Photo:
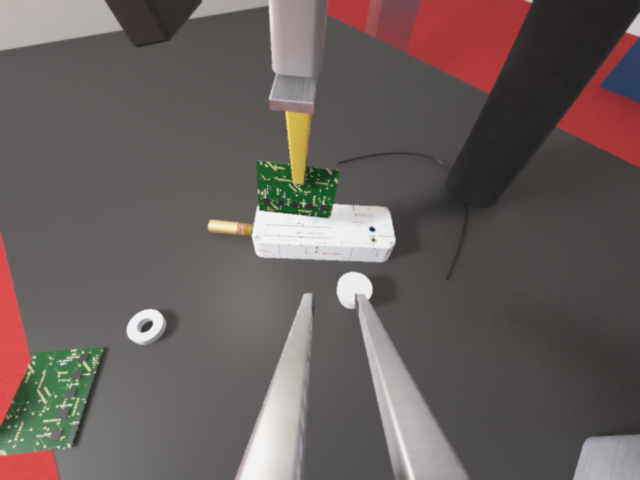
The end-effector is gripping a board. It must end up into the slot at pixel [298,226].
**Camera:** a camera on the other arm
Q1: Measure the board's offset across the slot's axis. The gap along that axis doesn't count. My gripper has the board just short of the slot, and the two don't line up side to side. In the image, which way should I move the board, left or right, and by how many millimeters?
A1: Right, 3.9 mm

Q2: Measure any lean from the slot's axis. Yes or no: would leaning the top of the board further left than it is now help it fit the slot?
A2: yes

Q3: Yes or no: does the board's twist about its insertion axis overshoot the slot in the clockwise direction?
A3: Yes

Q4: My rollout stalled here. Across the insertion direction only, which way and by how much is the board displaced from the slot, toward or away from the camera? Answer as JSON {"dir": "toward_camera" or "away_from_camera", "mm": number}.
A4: {"dir": "toward_camera", "mm": 8.1}

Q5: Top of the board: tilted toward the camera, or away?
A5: Away
